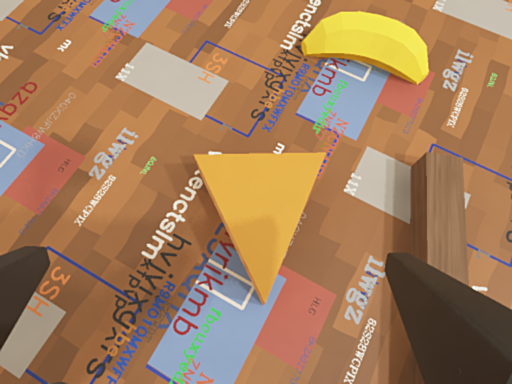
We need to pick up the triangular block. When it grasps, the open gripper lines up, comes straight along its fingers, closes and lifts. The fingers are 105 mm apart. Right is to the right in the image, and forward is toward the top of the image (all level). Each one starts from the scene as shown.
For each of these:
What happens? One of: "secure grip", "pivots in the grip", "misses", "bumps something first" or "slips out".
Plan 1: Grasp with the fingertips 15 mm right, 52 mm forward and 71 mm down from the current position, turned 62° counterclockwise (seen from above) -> slips out
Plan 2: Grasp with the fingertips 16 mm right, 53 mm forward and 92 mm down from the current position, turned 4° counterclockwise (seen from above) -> secure grip
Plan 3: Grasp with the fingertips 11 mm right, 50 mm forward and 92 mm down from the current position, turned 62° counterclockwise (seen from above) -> secure grip
